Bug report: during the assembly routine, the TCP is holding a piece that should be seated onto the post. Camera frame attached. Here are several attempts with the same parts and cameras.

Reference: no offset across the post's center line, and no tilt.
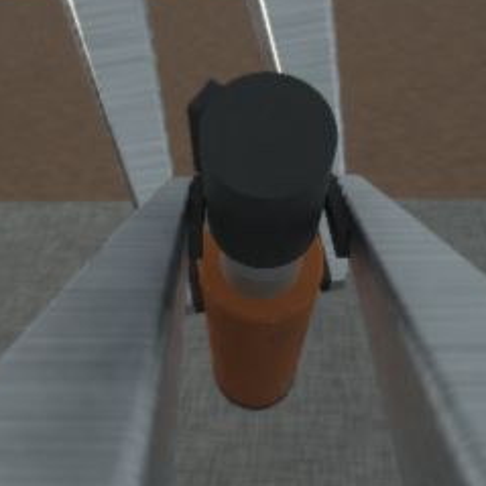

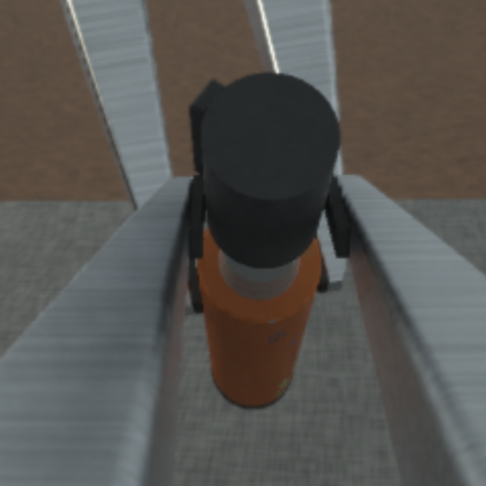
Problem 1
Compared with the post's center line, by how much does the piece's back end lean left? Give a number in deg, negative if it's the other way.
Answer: -1
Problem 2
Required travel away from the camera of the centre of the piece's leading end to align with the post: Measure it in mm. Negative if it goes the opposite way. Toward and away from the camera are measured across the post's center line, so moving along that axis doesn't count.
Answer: 0.2
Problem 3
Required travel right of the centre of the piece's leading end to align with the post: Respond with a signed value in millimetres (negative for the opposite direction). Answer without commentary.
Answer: -0.1
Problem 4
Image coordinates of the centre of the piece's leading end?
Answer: (262, 213)

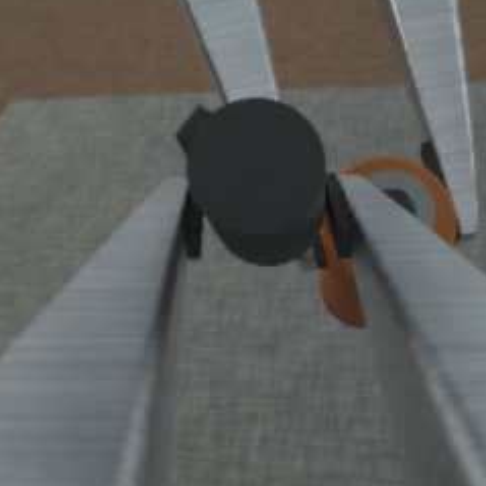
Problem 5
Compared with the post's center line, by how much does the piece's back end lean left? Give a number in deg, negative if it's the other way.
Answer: 0
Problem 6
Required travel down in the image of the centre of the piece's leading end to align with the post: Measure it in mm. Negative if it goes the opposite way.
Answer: -0.6
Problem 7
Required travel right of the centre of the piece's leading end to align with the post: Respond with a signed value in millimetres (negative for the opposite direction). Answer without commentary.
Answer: 19.2
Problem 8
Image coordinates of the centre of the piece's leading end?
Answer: (267, 209)

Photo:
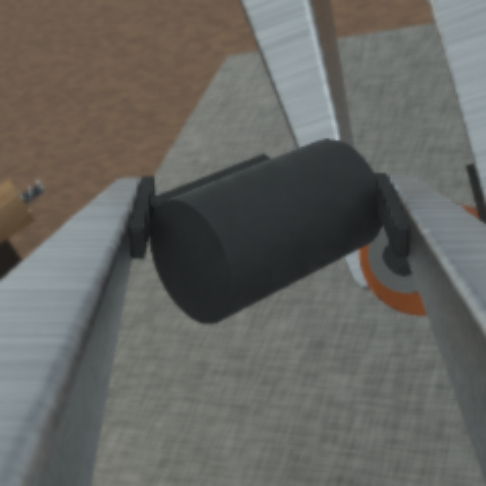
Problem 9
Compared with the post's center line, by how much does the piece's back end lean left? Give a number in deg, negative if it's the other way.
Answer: 26
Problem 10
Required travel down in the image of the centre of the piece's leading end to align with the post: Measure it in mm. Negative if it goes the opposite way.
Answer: 9.5
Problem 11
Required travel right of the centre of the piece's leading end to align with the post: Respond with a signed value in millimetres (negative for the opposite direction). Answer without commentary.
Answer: 1.4
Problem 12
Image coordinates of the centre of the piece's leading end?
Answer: (340, 192)

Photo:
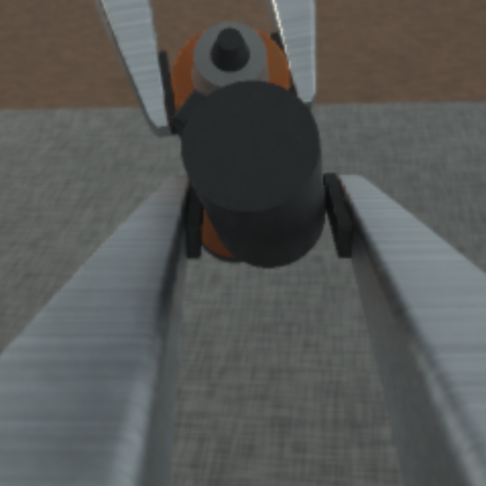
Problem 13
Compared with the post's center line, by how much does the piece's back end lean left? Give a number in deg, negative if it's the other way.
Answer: 6
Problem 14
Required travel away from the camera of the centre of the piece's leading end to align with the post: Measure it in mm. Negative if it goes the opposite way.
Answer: 31.3
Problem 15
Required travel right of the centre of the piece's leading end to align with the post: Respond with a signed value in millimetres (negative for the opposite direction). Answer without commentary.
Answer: -6.8
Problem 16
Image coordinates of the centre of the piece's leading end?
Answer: (268, 212)

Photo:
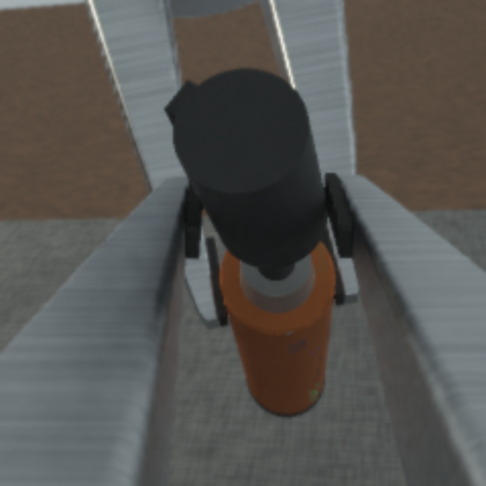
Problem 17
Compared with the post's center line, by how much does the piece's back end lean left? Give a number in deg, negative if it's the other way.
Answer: 6
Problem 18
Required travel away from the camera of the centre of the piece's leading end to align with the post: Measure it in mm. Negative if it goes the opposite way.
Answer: 1.9
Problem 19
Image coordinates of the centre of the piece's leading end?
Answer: (271, 214)

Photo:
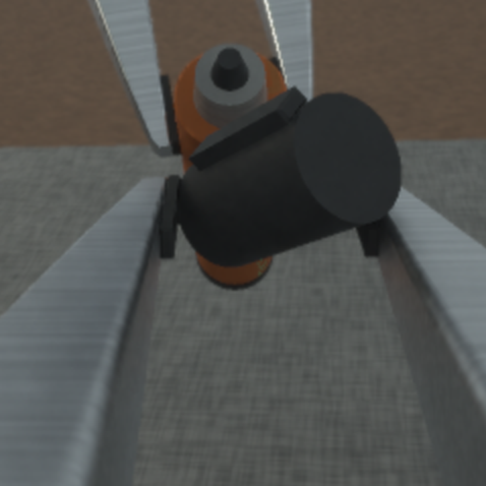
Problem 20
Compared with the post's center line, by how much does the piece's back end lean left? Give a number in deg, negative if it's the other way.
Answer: -33
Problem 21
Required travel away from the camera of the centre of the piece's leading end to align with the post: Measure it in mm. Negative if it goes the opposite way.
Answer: 31.7
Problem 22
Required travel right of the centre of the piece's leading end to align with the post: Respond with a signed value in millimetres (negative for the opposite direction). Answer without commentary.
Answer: 1.7
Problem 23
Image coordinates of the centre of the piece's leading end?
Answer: (224, 211)

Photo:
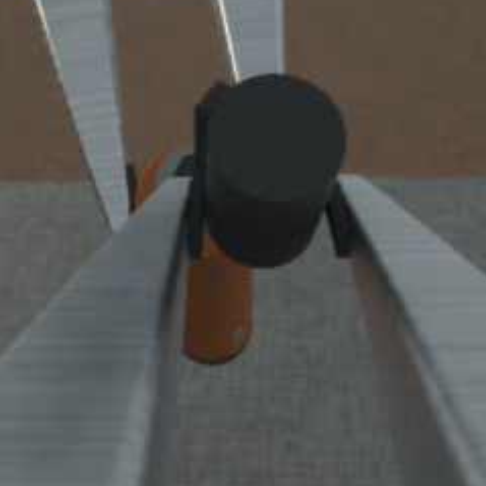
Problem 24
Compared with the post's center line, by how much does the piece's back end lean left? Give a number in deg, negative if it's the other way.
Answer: -3
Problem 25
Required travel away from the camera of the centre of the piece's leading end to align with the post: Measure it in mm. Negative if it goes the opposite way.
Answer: 11.8
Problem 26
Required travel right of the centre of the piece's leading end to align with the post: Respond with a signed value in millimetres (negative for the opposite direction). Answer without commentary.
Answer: -10.6
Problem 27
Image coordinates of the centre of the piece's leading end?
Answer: (260, 213)
